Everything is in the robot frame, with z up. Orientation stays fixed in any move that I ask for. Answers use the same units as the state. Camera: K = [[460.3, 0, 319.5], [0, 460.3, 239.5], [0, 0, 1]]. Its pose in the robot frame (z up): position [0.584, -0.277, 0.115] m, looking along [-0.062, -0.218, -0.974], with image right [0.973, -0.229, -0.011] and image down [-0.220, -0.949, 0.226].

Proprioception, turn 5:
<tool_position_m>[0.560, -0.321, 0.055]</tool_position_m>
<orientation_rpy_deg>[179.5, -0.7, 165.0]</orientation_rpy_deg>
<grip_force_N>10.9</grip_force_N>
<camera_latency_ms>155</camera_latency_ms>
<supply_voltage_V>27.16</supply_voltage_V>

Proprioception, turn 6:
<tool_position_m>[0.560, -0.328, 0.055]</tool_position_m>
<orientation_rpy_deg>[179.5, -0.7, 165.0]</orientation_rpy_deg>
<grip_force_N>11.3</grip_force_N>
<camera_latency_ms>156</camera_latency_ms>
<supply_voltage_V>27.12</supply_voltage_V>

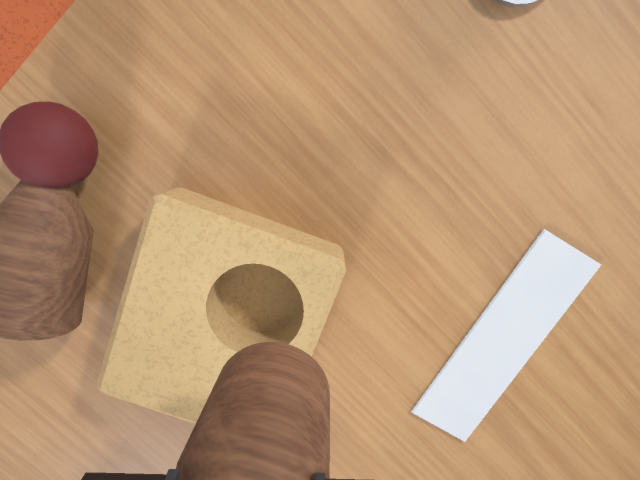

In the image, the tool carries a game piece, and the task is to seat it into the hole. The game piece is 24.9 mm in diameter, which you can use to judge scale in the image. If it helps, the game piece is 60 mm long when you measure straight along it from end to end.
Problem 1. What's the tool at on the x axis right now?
0.560
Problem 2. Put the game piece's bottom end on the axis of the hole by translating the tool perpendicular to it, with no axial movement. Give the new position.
[0.555, -0.317, 0.055]
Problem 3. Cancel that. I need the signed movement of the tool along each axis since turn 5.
[0.000, -0.007, 0.000]
